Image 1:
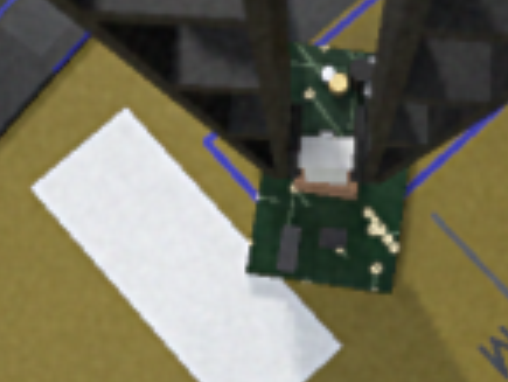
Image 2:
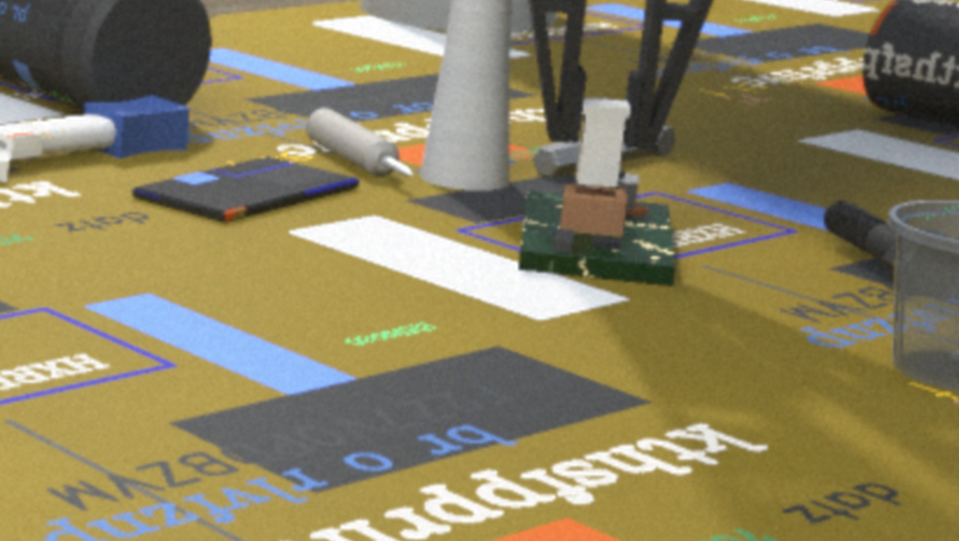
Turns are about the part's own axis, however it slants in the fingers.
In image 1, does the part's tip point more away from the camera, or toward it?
away

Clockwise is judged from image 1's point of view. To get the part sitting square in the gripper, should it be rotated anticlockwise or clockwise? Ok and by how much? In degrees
0 degrees

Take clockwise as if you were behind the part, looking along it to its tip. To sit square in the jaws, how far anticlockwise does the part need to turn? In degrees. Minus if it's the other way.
0
